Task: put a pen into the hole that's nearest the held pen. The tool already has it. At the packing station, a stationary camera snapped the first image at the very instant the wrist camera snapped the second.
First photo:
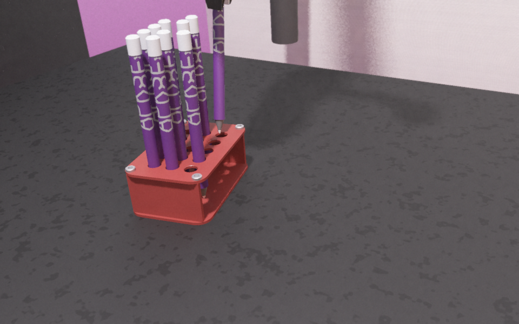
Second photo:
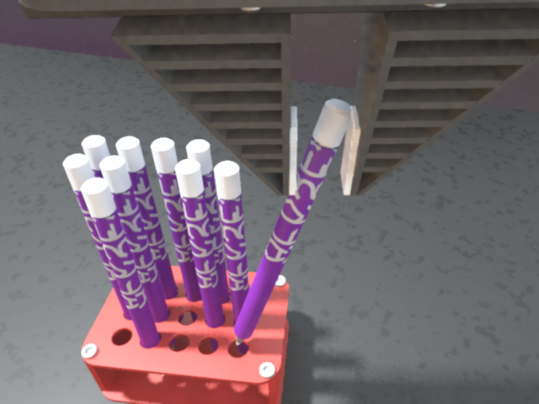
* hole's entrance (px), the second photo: (238, 348)
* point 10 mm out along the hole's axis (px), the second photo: (236, 335)
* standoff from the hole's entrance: 1.3 mm
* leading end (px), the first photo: (219, 133)
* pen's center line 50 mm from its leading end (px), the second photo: (268, 273)

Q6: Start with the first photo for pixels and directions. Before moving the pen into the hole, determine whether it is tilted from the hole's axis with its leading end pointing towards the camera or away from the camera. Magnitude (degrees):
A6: towards, 17°

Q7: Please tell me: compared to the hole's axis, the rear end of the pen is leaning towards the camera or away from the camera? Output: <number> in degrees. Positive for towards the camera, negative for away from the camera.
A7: -17

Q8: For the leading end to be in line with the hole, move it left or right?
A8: right

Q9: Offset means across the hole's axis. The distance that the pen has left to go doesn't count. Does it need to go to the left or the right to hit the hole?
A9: right
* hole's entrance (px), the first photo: (221, 134)
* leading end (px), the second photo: (237, 344)

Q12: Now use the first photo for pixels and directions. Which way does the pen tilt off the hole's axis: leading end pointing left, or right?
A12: left
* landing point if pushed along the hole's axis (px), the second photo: (237, 345)
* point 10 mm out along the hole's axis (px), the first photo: (220, 122)
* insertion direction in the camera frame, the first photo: [0.05, 0.88, 0.47]
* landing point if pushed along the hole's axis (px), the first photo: (219, 134)
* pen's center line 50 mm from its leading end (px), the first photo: (218, 67)
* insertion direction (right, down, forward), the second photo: [0.03, 0.78, 0.62]
